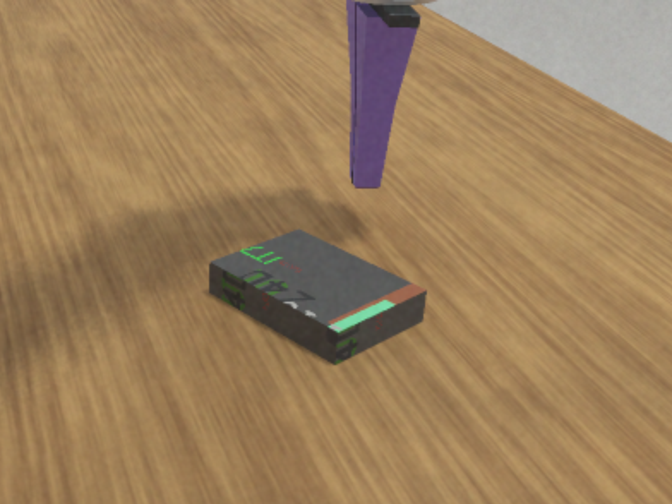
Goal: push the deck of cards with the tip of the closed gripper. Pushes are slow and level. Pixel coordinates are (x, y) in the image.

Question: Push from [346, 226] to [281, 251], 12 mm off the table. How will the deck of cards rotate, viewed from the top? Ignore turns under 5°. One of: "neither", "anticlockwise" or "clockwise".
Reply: anticlockwise
